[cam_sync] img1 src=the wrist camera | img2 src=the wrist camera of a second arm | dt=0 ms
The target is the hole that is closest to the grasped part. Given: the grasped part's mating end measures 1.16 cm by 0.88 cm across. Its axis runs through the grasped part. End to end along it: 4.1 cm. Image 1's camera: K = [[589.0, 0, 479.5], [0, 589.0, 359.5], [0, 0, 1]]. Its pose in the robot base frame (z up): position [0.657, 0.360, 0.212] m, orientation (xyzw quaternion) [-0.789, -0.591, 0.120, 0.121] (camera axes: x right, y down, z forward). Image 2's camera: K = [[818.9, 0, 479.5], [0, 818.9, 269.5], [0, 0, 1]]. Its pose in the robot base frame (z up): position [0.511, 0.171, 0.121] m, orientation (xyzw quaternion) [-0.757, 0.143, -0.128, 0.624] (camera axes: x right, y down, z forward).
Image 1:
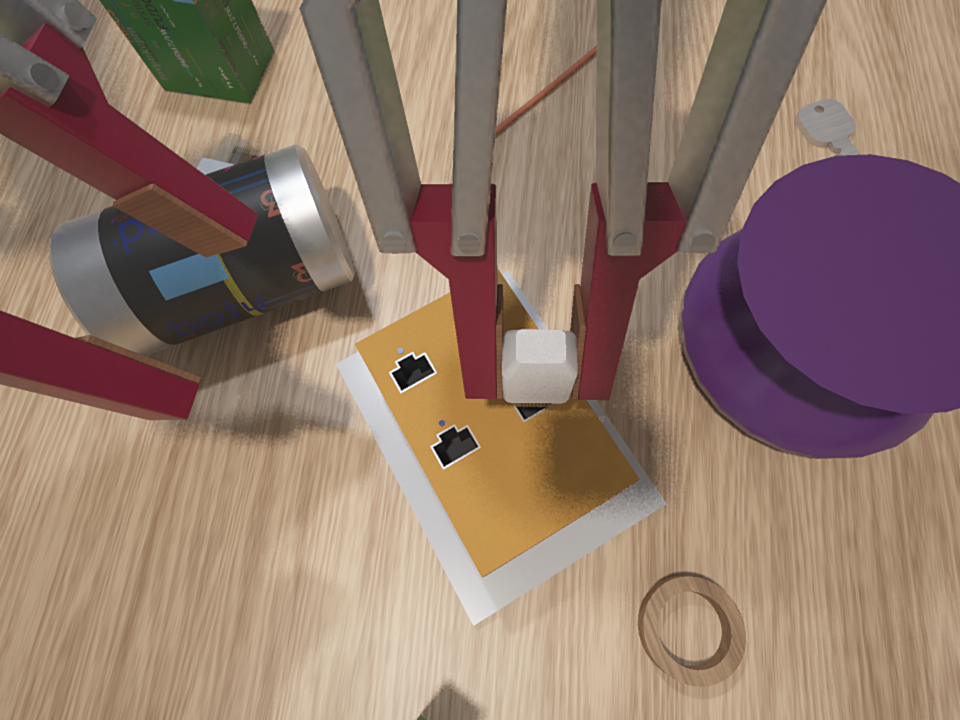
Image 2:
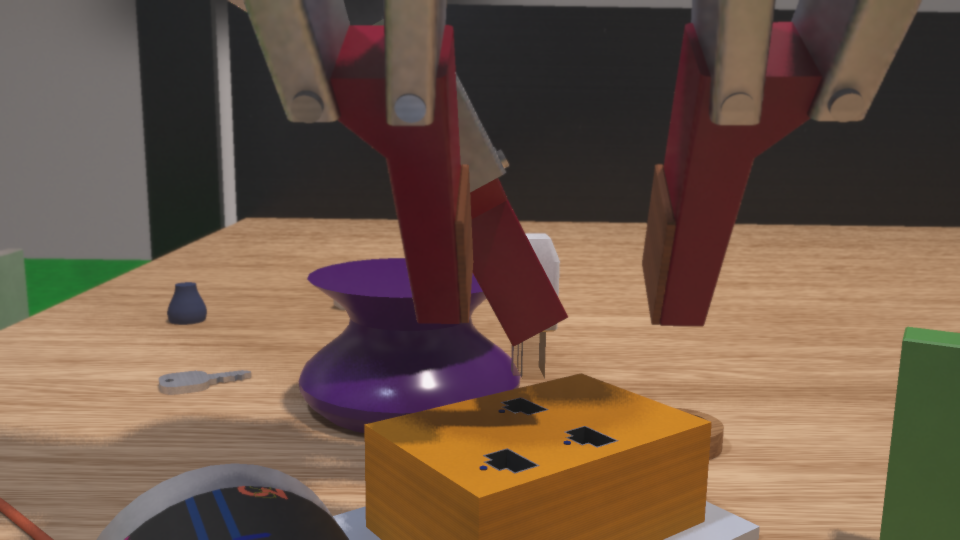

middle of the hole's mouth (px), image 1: (534, 400)
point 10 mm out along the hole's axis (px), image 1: (536, 391)
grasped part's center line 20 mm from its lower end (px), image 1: (536, 374)
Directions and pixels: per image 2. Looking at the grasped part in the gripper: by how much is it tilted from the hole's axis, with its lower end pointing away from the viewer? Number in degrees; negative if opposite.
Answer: 0
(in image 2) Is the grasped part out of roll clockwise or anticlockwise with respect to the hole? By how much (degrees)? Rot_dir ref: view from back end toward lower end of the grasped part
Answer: clockwise, 32 deg
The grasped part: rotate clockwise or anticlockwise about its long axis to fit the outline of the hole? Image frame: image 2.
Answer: anticlockwise
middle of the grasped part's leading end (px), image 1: (533, 396)
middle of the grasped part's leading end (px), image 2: (530, 373)
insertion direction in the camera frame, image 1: [0.05, 0.33, 0.94]
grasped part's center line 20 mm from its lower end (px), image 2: (532, 307)
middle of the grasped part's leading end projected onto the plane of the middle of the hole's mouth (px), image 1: (532, 405)
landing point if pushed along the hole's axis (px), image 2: (529, 407)
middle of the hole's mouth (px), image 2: (524, 406)
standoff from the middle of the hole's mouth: 10.4 mm
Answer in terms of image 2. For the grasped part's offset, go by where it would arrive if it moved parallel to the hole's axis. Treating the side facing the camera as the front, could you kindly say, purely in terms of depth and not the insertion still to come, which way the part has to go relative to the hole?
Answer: Toward the back
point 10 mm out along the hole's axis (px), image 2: (525, 374)
